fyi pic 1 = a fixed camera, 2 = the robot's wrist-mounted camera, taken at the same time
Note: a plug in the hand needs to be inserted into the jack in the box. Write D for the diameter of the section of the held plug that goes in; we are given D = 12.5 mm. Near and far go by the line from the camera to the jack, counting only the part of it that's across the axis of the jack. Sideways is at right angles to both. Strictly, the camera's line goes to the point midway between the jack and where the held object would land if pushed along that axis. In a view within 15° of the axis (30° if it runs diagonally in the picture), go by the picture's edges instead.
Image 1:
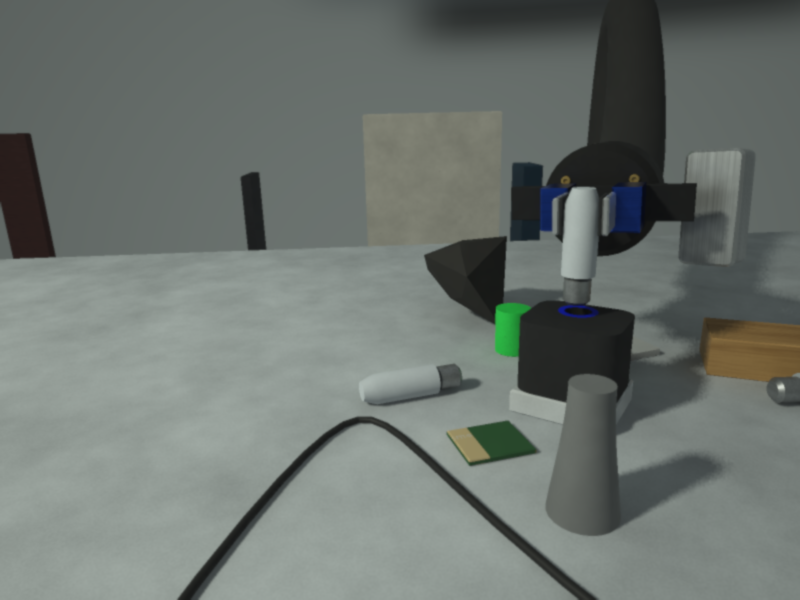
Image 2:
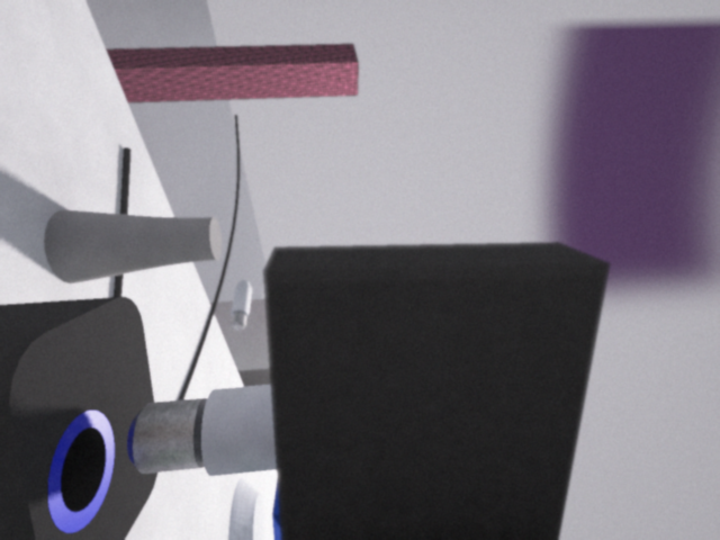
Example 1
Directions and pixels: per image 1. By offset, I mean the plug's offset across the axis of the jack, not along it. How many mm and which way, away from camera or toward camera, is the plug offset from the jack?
6.8 mm toward the camera.

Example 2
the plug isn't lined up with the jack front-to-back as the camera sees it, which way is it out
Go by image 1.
forward, toward the camera
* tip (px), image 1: (576, 303)
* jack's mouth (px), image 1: (578, 311)
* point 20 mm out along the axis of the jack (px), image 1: (580, 271)
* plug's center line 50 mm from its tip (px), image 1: (583, 197)
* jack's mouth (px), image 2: (85, 468)
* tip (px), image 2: (138, 437)
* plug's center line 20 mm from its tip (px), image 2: (245, 428)
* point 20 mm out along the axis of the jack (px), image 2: (204, 456)
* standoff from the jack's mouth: 6.0 mm
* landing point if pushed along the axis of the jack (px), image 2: (105, 440)
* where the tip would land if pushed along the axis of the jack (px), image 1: (575, 315)

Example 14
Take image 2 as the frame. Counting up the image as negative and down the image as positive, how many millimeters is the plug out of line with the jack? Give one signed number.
-4.2 mm
